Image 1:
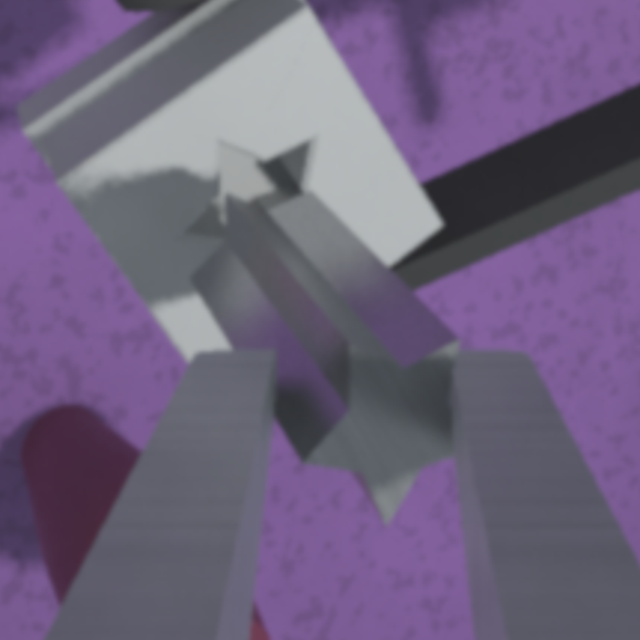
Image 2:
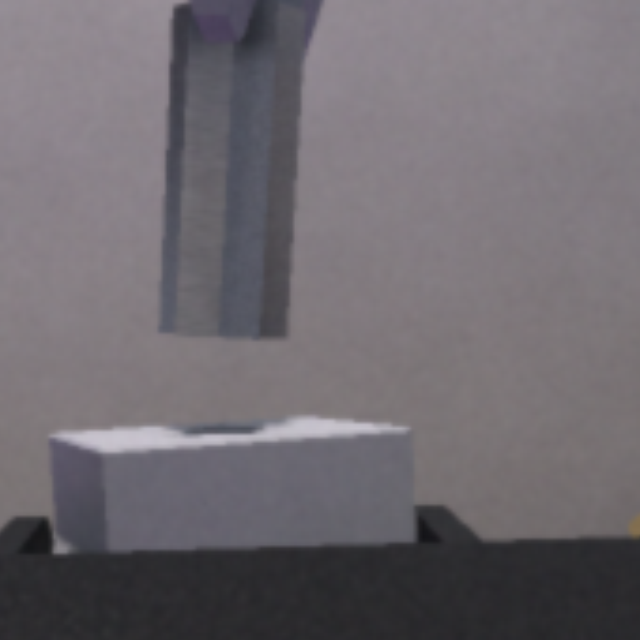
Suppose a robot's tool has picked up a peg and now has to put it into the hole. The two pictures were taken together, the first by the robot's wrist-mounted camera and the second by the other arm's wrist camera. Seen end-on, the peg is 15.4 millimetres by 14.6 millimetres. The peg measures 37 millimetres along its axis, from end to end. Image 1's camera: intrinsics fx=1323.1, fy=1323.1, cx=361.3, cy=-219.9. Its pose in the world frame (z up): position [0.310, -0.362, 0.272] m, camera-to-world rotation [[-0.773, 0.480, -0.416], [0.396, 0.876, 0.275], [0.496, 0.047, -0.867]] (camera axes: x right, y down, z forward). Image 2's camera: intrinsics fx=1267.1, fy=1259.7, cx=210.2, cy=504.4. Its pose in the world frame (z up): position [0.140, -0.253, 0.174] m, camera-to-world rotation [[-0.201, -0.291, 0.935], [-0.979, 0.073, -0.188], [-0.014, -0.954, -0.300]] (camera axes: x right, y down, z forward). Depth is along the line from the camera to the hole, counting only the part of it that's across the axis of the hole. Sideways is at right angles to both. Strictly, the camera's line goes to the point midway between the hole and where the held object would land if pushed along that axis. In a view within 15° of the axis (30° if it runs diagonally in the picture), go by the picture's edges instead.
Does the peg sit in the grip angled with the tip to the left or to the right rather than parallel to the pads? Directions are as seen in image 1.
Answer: left

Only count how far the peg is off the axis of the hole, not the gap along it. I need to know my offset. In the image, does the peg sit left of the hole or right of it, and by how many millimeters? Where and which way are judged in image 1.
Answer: Left of it, 2.5 mm

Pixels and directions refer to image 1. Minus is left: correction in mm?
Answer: 2.5 mm

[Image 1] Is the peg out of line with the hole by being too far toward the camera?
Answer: Yes

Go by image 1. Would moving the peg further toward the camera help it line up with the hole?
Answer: No

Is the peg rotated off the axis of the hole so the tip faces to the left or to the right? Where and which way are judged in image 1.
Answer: left

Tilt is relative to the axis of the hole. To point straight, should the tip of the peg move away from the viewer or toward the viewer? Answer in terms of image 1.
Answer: toward

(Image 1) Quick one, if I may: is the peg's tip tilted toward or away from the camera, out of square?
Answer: Away

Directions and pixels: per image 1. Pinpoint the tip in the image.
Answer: (262, 252)

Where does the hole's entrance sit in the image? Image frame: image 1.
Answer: (261, 206)

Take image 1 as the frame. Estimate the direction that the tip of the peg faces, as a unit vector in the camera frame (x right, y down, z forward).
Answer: [-0.36, -0.03, 0.93]

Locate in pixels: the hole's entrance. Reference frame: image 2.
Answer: (217, 430)

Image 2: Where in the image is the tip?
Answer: (221, 336)

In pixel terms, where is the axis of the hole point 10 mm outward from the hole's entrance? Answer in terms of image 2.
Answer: (212, 344)

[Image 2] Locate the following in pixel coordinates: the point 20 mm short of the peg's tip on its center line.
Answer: (230, 162)

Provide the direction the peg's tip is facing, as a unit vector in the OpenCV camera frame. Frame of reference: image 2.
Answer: [-0.05, 0.99, 0.16]

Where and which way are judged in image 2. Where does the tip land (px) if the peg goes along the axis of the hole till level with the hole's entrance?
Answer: (225, 428)

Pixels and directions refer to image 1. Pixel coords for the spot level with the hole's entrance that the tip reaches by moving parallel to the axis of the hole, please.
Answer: (235, 207)

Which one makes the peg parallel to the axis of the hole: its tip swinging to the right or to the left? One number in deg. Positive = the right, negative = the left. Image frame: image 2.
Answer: 6

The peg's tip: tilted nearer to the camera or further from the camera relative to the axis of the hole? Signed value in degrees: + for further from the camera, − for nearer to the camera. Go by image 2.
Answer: 2

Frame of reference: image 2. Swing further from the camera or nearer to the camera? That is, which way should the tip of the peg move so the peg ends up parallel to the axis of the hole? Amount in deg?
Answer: 2 deg nearer
